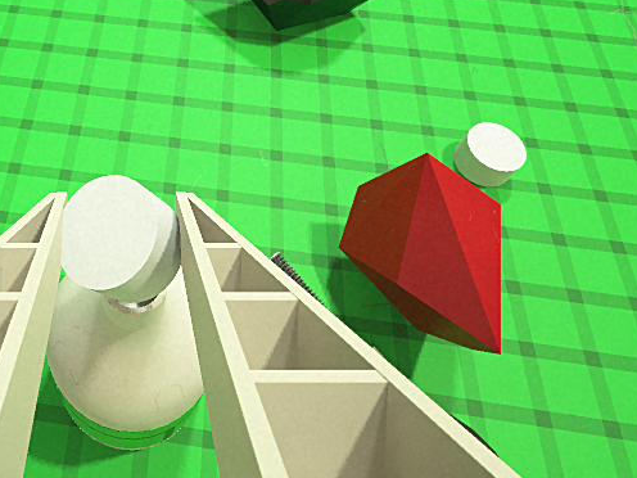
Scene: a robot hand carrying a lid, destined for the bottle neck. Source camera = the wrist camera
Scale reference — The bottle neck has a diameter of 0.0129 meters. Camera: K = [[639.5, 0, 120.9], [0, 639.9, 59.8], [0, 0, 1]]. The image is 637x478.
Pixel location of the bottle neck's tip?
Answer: (134, 279)

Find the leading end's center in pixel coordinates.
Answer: (136, 247)

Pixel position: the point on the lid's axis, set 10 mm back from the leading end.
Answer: (108, 232)

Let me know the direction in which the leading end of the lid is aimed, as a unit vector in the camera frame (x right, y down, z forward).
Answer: [0.45, 0.47, 0.76]

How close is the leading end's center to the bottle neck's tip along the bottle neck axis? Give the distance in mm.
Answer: 16.2 mm

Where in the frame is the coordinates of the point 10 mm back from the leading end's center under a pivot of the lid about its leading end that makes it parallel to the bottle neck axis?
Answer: (137, 223)

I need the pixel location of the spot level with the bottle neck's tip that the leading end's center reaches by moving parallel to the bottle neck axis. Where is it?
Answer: (134, 279)

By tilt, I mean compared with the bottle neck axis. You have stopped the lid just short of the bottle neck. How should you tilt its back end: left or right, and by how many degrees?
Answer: Right, 26°

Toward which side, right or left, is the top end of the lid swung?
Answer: left

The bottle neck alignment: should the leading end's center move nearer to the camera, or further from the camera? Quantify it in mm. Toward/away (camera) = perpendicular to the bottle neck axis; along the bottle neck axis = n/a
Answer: 0.0 mm

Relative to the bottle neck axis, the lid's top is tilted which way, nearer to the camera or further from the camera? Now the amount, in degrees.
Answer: nearer, 8°

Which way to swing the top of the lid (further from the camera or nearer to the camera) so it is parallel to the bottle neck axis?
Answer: further
